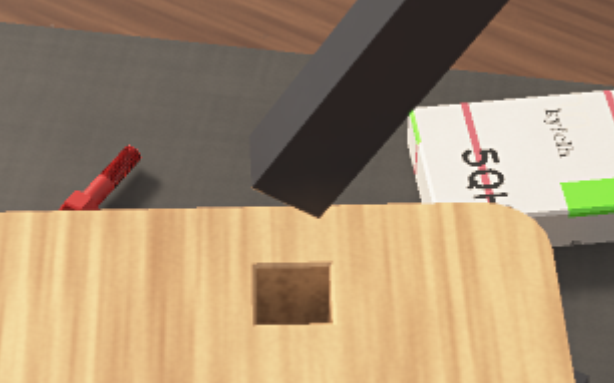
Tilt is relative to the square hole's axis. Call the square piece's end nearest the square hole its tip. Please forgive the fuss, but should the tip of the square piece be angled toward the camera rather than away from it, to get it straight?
No
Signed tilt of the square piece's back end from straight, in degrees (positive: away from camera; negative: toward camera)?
+7°
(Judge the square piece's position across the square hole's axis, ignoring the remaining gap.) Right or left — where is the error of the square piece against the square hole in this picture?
Left
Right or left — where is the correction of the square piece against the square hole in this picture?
Right
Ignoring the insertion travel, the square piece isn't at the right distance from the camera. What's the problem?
It's too close to the camera.
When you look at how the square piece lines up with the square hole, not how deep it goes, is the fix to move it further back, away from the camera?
Yes
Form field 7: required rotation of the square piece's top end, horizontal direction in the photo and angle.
Left, 33°
